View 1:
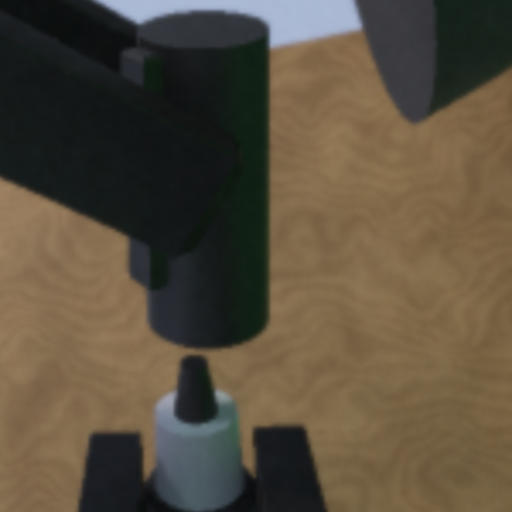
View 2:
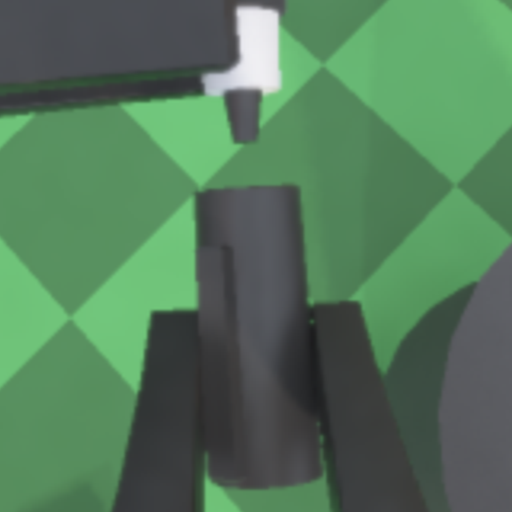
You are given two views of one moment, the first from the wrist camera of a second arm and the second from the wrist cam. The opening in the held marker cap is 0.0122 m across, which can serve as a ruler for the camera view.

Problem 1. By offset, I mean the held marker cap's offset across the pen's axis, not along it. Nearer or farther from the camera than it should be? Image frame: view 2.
farther
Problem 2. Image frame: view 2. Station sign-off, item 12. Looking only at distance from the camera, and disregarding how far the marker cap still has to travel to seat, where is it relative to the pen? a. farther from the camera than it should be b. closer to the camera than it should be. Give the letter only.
a
